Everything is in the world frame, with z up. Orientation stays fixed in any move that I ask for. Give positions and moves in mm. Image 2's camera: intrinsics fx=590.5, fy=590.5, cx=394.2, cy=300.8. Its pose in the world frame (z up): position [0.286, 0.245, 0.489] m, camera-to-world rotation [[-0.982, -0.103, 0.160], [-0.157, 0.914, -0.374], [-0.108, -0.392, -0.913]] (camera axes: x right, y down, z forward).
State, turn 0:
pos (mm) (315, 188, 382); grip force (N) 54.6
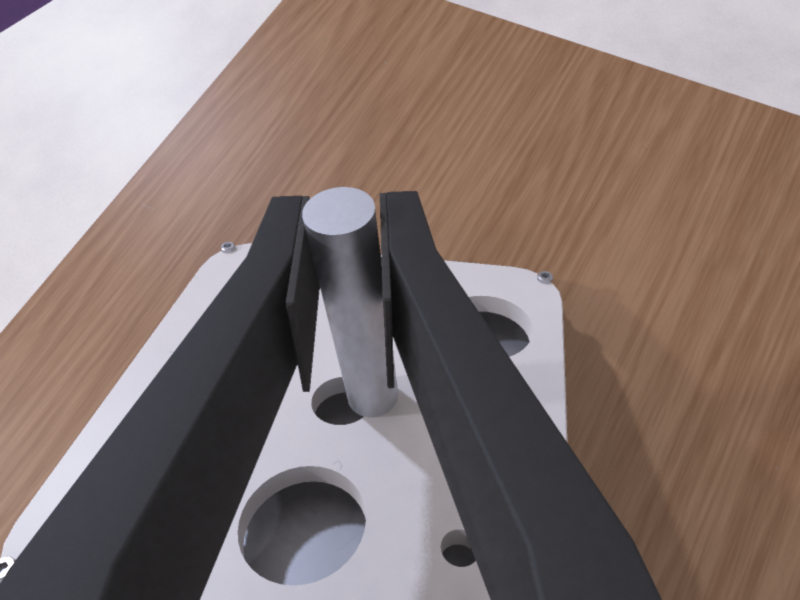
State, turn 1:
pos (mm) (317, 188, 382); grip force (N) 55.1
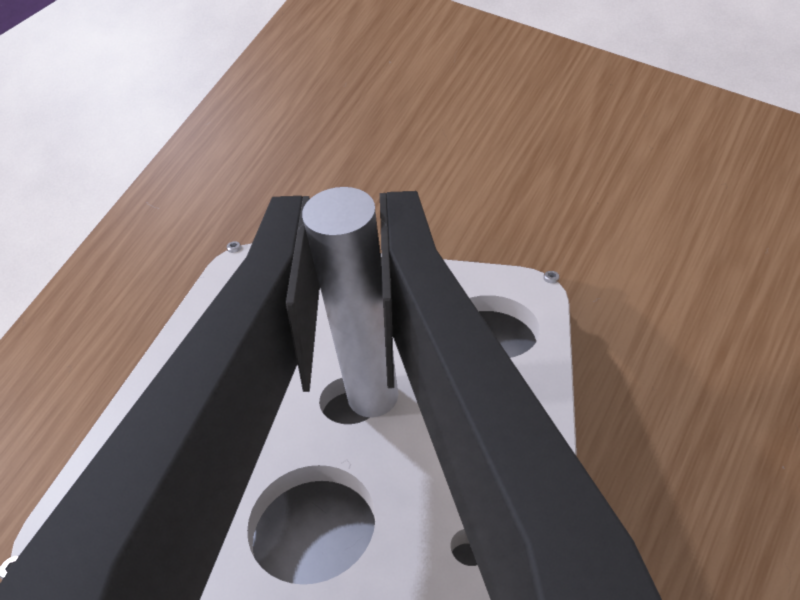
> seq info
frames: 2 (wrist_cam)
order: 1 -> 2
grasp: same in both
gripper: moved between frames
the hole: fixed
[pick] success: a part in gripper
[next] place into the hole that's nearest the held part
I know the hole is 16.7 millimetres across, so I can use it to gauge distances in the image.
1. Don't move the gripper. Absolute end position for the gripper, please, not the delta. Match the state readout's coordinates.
(317, 188, 382)

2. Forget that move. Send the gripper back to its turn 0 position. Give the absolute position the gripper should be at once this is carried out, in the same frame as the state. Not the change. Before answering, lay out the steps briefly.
Now at (317, 188, 382)
Move by (-2, 0, 0)
x: 317 - 2 = 315
y: 188 + 0 = 188
z: 382 + 0 = 382
Answer: (315, 188, 382)

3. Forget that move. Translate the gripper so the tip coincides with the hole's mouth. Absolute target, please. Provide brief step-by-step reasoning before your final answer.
Now at (317, 188, 382)
Move by (6, 2, 0)
x: 317 + 6 = 323
y: 188 + 2 = 190
z: 382 + 0 = 382
Answer: (323, 190, 382)

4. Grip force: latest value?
55.1 N
